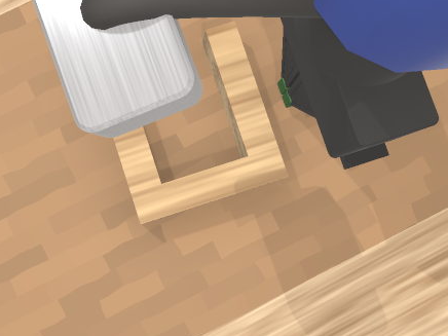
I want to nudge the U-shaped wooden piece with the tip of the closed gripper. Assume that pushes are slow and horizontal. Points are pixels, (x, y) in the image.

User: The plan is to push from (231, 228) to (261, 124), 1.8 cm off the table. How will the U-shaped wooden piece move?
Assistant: It slides, and turns counterclockwise by about 30° (seen from above).
